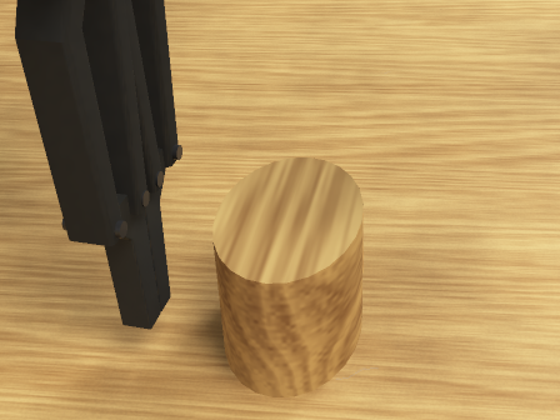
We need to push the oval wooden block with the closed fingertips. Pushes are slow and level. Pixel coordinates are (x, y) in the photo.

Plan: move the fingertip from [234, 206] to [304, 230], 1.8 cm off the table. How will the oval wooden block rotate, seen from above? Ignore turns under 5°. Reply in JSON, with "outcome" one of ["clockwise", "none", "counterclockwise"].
{"outcome": "clockwise"}
